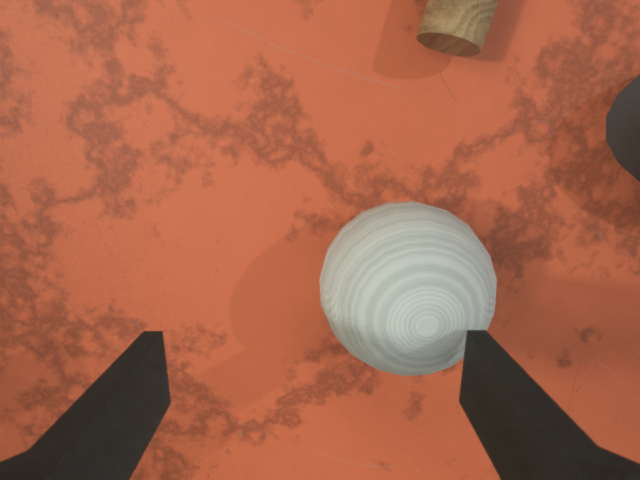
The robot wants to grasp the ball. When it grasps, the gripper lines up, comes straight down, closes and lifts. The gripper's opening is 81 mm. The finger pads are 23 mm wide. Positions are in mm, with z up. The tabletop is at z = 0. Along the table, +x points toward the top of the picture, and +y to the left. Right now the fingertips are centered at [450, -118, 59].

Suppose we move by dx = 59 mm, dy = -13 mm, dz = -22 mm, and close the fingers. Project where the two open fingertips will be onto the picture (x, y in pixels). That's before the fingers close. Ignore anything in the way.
[218, 144] and [498, 145]

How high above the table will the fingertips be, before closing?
37 mm

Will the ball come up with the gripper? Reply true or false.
false

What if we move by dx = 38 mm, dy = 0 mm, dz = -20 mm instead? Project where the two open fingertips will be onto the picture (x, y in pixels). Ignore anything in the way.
[178, 215] and [450, 215]

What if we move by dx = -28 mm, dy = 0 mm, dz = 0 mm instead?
[176, 451] and [453, 449]
